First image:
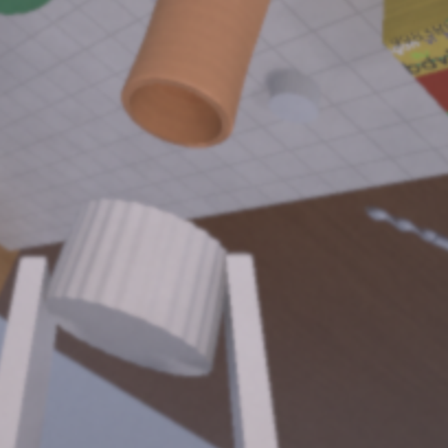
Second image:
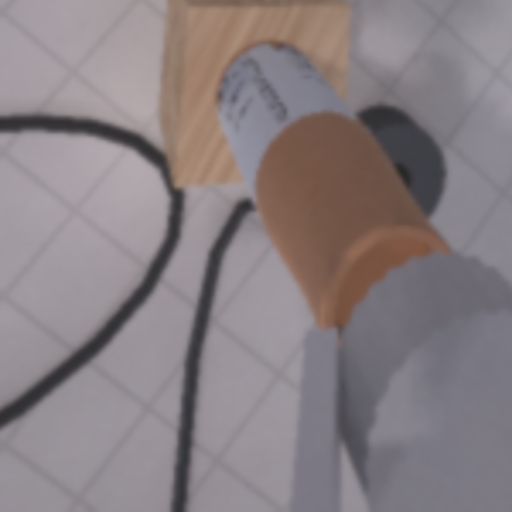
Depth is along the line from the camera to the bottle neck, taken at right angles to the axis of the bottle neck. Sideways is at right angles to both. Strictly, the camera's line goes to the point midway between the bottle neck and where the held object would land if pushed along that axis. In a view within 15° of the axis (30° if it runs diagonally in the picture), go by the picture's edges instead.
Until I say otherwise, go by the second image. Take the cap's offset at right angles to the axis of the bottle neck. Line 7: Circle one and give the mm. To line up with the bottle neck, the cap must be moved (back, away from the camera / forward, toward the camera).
Back, away from the camera, 5 mm
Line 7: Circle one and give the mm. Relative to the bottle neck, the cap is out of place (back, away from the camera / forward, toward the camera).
Forward, toward the camera, 5 mm
